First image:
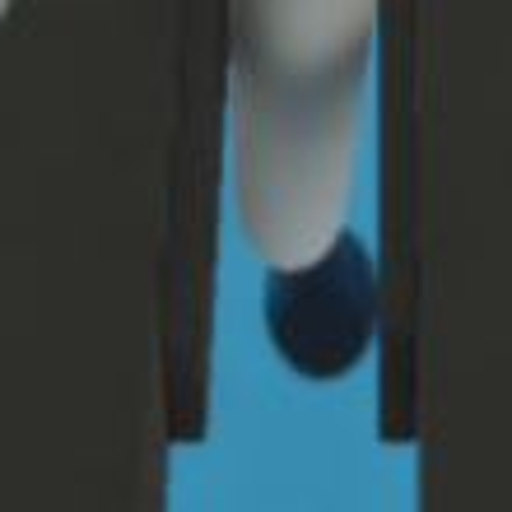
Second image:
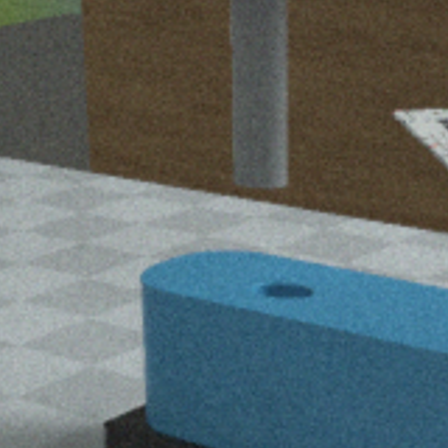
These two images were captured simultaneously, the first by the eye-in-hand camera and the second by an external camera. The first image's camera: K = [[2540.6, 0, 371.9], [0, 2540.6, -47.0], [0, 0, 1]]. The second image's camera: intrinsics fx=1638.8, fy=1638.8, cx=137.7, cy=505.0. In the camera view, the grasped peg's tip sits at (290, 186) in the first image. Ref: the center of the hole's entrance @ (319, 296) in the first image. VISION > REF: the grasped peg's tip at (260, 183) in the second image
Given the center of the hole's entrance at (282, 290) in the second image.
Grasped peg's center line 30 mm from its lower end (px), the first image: (299, 41)
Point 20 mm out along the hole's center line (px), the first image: (318, 235)
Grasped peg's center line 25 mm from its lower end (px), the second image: (259, 29)
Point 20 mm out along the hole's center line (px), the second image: (282, 174)
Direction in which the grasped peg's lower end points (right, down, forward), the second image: [0.03, 0.92, 0.38]
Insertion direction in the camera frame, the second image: [0.04, 0.91, 0.42]
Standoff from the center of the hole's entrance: 18.4 mm
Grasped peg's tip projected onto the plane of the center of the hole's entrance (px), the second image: (261, 289)
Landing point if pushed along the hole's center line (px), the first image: (294, 247)

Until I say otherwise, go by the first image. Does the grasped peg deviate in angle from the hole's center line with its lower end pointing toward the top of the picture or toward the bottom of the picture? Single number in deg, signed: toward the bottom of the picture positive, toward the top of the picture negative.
1

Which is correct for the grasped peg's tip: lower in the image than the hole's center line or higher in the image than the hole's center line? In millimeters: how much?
Higher, 3.3 mm

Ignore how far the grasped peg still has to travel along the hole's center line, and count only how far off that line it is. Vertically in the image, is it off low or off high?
High

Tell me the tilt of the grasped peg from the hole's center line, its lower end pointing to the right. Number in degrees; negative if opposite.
-2

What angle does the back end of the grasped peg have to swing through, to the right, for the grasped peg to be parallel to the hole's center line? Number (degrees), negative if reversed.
-2

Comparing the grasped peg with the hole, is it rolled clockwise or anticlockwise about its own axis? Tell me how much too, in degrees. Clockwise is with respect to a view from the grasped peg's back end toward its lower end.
Clockwise, 2°

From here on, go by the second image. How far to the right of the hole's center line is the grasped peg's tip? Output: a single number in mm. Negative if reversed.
-3.7

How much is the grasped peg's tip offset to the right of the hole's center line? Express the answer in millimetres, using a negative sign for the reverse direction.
-3.7
